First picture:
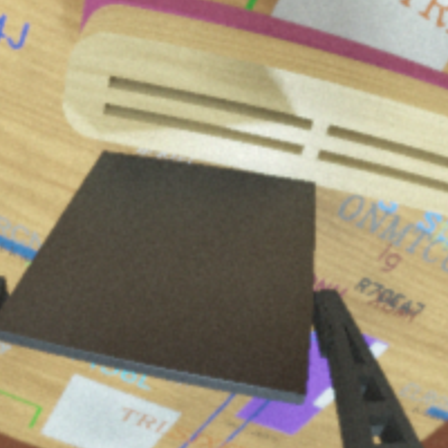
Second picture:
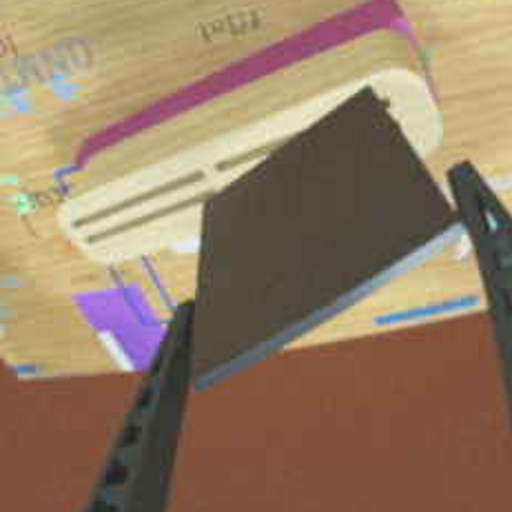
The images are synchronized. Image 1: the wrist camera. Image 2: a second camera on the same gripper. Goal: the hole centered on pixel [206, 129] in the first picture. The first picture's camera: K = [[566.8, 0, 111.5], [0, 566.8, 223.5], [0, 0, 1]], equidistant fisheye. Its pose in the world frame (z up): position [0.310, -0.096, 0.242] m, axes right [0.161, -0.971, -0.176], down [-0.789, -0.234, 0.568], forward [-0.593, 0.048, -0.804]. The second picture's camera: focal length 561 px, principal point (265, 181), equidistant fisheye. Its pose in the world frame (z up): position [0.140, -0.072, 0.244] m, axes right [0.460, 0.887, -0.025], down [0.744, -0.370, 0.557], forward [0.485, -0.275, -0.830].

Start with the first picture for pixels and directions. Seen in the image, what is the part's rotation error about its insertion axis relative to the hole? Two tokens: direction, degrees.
anticlockwise 10
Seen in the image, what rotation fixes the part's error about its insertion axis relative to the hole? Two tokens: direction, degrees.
clockwise 10
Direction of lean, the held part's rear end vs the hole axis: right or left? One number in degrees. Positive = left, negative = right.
12
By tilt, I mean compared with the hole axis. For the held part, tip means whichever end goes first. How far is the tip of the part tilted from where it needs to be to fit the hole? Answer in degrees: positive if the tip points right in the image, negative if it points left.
+12°
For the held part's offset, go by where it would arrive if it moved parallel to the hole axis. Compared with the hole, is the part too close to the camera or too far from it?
Too far
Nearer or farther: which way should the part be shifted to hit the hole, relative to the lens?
Nearer
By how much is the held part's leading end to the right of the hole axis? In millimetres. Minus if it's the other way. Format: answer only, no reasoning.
-1
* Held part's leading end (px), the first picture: (207, 169)
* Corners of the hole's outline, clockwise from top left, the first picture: (105, 102), (305, 145), (301, 156), (102, 114)
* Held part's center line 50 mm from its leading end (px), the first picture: (174, 270)
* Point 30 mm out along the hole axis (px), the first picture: (211, 174)
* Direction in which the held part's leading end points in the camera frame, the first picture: [0.30, -0.58, 0.76]
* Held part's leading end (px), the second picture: (285, 148)
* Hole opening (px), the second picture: (299, 136)
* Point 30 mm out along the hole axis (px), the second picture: (294, 186)
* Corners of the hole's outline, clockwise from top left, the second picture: (213, 164), (388, 96), (392, 107), (218, 173)
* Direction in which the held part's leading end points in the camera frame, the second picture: [-0.06, -0.47, 0.88]
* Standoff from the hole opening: 16 mm
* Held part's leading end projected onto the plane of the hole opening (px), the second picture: (288, 124)
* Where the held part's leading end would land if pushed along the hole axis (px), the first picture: (205, 145)
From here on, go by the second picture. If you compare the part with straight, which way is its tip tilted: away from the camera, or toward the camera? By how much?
Away from the camera, 8 degrees
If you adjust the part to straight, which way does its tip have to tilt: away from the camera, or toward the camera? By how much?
Toward the camera, 8 degrees
